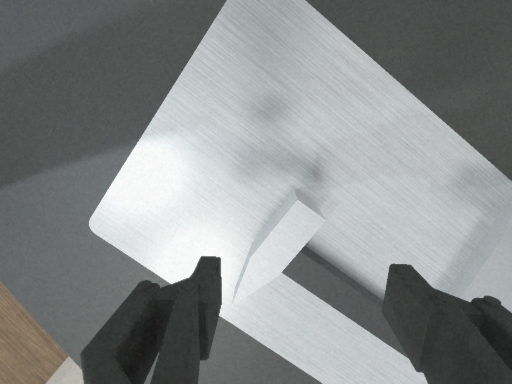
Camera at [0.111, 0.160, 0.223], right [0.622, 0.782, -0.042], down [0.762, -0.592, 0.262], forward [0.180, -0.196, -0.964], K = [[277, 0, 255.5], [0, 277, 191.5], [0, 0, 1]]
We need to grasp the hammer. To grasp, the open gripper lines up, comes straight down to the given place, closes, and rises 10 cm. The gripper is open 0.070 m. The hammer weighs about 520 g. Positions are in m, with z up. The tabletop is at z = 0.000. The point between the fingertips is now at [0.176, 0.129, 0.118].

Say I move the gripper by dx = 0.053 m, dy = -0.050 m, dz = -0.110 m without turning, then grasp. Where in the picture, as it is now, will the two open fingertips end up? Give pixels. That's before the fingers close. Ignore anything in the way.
[238, 282] and [317, 285]

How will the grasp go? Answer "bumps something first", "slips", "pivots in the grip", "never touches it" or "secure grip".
bumps something first
